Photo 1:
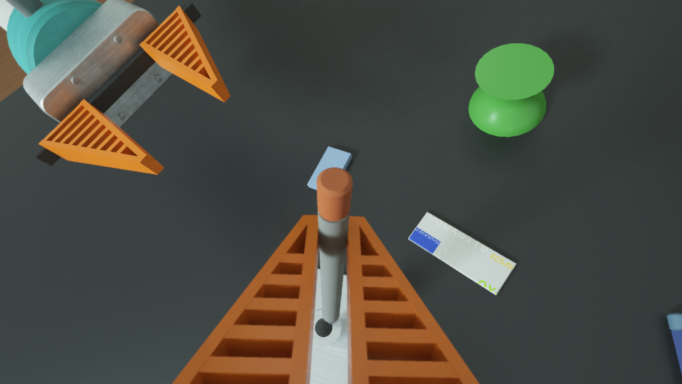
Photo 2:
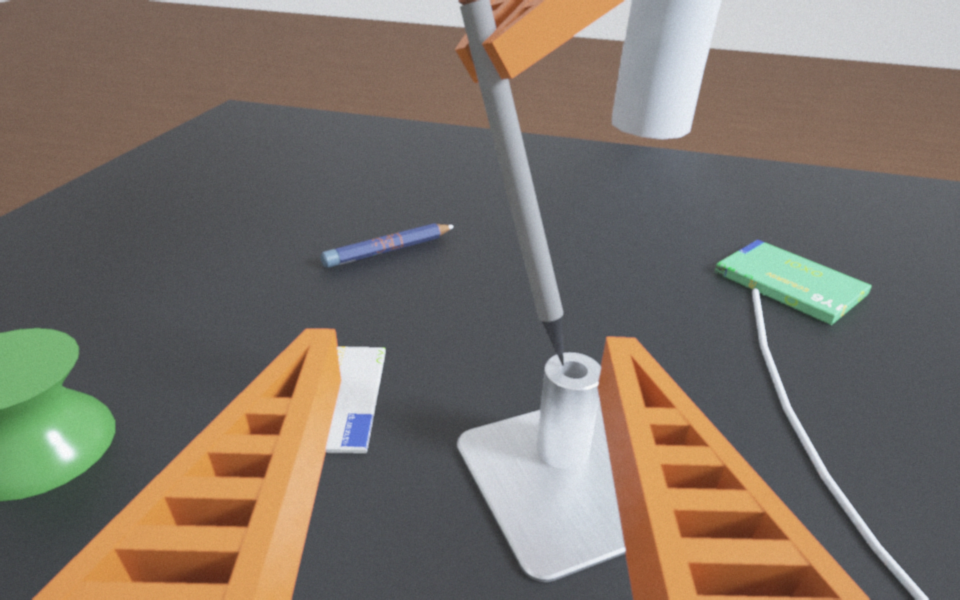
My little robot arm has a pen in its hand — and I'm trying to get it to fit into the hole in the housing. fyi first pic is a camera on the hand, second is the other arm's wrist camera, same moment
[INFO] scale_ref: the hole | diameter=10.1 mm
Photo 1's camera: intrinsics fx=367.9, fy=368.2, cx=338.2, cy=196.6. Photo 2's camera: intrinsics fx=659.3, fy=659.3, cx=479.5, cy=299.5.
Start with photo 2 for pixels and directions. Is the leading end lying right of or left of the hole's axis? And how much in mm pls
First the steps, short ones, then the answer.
Leading end at (562, 365), hole at (574, 369)
Gap along the axis ≈ 0.3 mm
Pushed straight in, it lands at (562, 365)
Its miss has a component of 11.6 px left
Scale that way ≈ 2.82 px/mm
Offset = 11.6 / 2.82 = 4.1 mm
Final answer: Left, 4.1 mm
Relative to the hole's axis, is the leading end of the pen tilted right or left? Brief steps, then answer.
Leading end at (562, 365)
50 mm back along its center line: (531, 237)
If it were straight, that would be at (579, 242)
The difference has a component of 48.2 px left
At about 3.1 px/mm, that's 48.2 / 3.1 = 15.5 mm
Its rear end leans asin(15.5 / 50) = 18° that way, so its leading end points right
Final answer: Right
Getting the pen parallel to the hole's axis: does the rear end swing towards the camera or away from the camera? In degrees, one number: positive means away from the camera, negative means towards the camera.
-5
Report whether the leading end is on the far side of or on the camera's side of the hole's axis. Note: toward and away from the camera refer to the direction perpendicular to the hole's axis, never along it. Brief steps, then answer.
Photo 2: leading end at (562, 365), hole at (574, 369)
Photo 1: leading end at (330, 324), hole at (323, 327)
Let g be the gap along the axis, d the offset away from photo 2's camera, and s the offset to the right in photo 2
s ≈ -4.1 mm
In photo 2 it looks 1.1 mm out along the axis: 0.78 g + 0.62 d + 0.01 s = 1.1
In photo 1 it looks -3.1 mm out along the axis: 0.32 g - 0.8 d + 0.51 s = -3.1
Solving: g = 0.3 mm, d = 1.4 mm
Final answer: Far side
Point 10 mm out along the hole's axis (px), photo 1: (317, 325)
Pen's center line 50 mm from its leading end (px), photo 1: (331, 295)
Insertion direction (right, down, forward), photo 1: [0.27, 0.41, 0.87]
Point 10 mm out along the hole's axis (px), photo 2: (577, 347)
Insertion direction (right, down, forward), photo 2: [-0.03, 0.84, 0.55]
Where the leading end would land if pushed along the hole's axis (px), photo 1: (330, 324)
